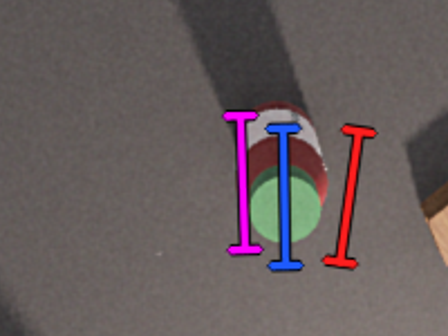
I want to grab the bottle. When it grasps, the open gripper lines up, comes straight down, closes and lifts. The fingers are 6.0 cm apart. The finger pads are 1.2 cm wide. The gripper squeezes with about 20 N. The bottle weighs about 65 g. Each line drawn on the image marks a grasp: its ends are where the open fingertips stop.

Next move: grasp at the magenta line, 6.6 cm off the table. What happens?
It slips out as the fingers close.
